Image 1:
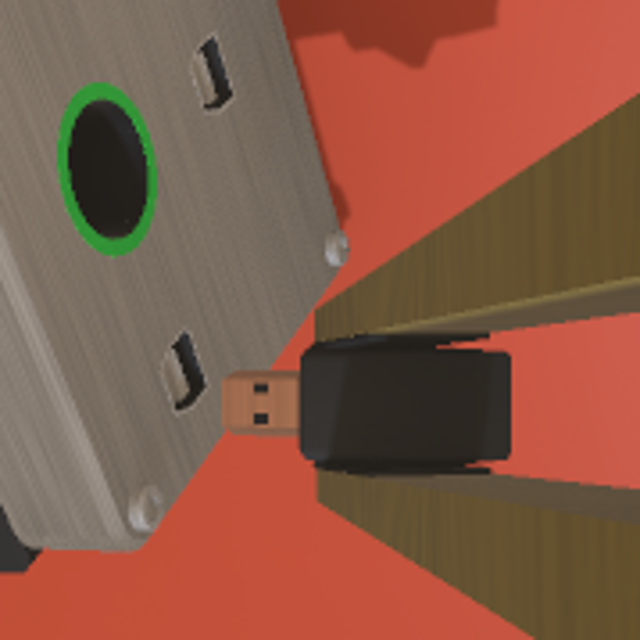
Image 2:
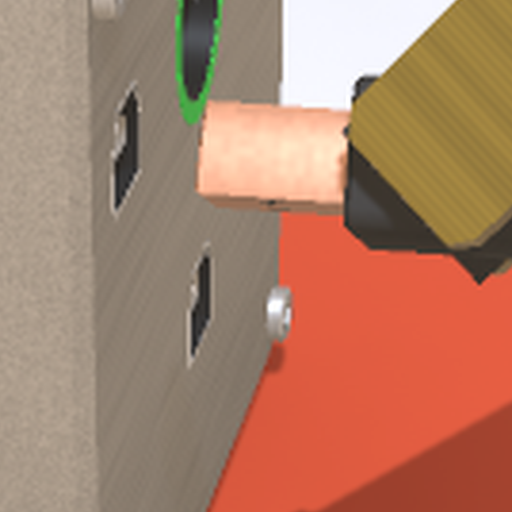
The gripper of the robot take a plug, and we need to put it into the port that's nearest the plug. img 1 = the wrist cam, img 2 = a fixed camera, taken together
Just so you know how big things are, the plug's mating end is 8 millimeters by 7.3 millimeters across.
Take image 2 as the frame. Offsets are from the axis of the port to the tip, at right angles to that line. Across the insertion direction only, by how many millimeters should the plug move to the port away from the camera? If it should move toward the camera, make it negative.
+3.7 mm
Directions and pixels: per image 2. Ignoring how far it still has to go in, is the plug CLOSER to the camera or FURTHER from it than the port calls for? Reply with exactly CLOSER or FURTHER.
CLOSER
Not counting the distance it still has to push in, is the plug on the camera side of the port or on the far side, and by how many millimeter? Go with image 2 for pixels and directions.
On the camera side, 3.7 mm.
